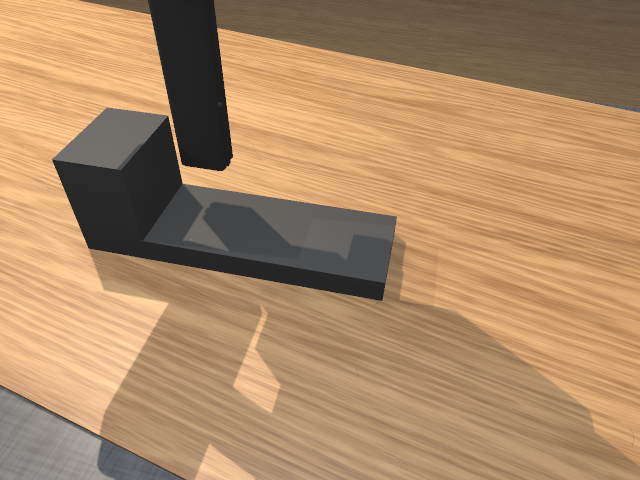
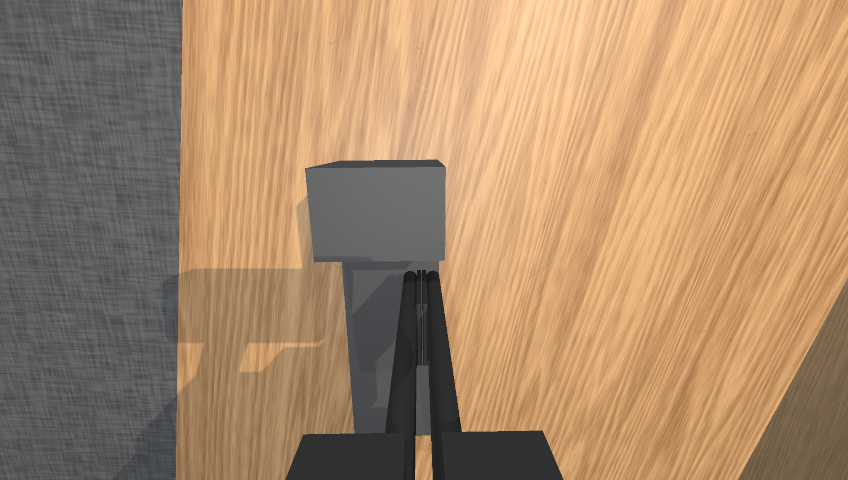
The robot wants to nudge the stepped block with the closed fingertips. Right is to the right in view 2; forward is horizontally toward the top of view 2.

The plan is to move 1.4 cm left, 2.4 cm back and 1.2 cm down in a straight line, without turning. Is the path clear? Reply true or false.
true
